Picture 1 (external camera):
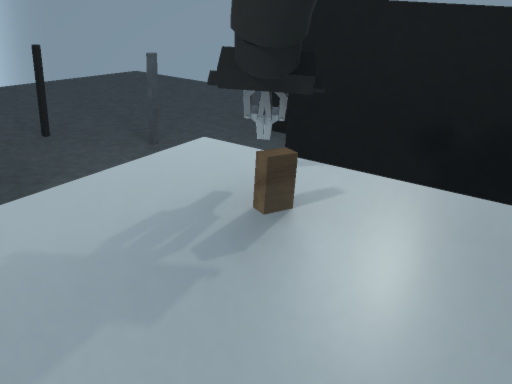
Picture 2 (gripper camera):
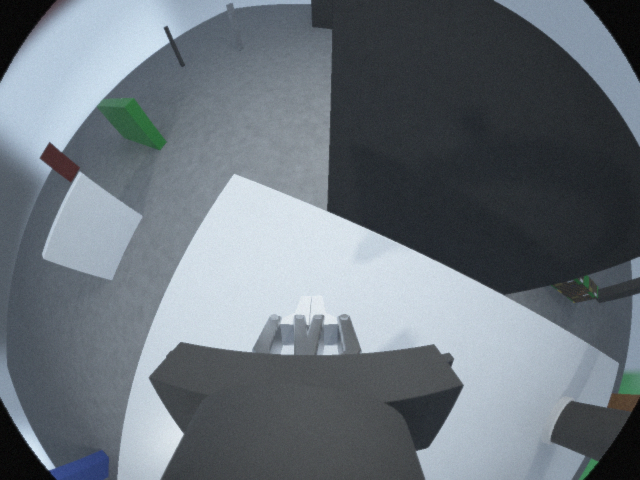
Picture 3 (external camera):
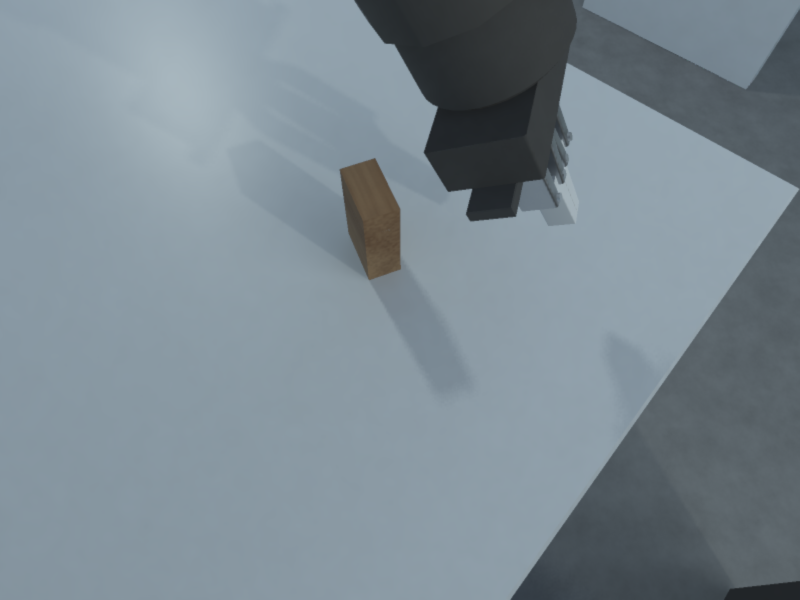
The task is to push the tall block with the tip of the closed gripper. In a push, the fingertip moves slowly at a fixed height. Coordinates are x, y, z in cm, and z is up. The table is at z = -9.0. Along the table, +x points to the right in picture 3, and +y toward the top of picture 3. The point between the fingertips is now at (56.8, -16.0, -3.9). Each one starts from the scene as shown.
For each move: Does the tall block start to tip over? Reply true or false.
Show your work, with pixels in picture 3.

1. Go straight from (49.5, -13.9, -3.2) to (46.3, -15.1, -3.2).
Center of mass: (371, 222)
Path: (429, 175) to (373, 192)
The push is 5.8 cm up, and the edge of the base is 1.1 cm past the center of mass.
Tipping takes table friction over about 0.2, and most tables have more.
Answer: true

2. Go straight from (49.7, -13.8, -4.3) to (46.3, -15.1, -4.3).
Center of mass: (371, 222)
Path: (432, 186) to (374, 204)
The push is 4.7 cm up, and the edge of the base is 1.1 cm past the center of mass.
Tipping takes table friction over about 0.2, and most tables have more.
Answer: true
